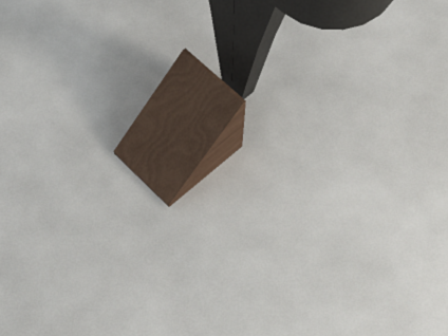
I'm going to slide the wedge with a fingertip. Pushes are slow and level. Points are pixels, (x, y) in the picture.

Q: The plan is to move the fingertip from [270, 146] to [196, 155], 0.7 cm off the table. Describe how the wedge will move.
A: It slides, and turns clockwise by about 30° (seen from above).
